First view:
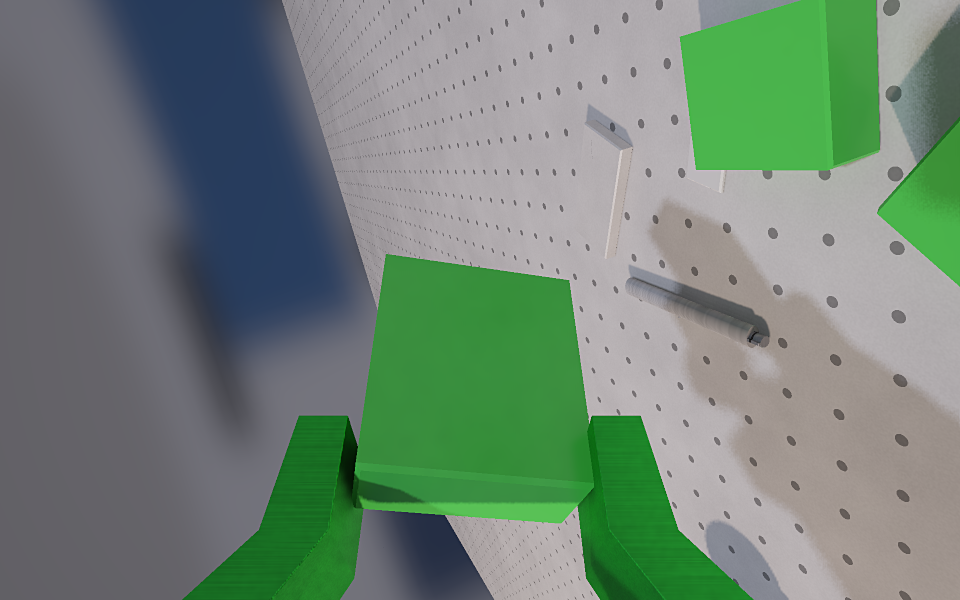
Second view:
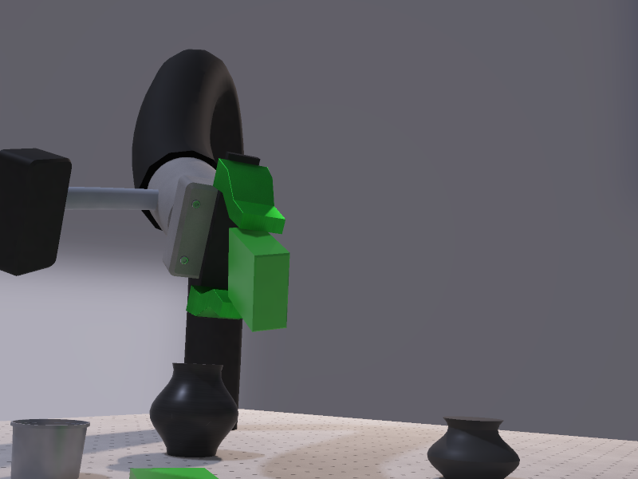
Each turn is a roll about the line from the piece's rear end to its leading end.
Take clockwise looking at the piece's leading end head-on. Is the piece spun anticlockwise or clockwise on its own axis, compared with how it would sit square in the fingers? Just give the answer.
Anticlockwise

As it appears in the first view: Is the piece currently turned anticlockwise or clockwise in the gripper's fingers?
Clockwise

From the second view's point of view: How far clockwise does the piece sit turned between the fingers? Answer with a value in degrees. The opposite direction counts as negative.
-12

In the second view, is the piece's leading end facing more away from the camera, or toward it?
Toward

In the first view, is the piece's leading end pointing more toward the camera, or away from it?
Away

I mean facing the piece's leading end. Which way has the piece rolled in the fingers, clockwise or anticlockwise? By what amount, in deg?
12° anticlockwise
